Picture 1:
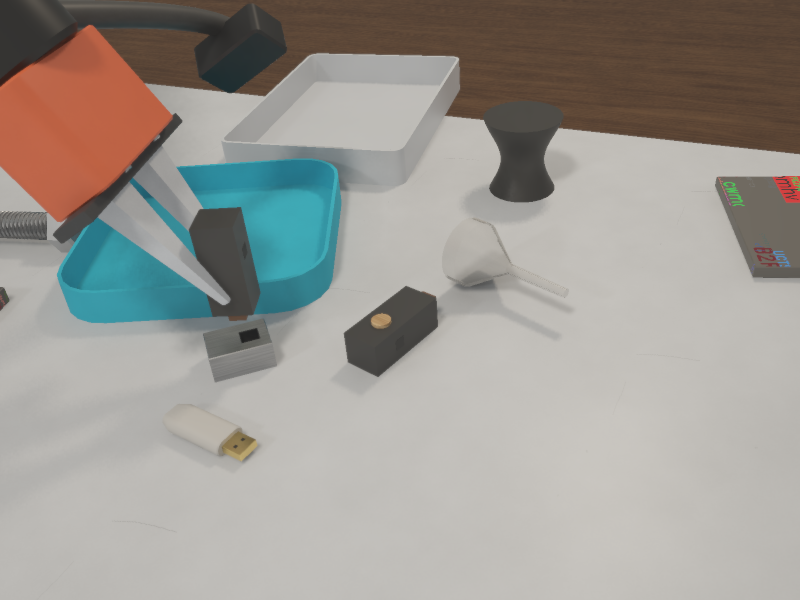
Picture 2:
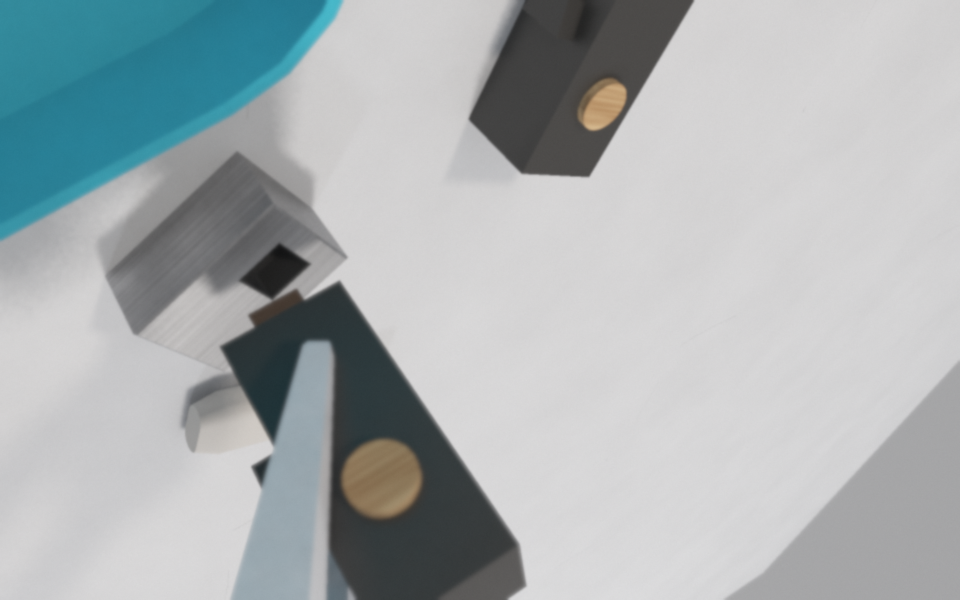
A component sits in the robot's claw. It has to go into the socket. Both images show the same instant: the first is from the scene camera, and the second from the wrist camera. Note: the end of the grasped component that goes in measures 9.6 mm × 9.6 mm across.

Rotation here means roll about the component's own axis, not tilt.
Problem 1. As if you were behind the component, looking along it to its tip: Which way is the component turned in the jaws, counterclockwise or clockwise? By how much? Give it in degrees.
Counterclockwise, 5.8°
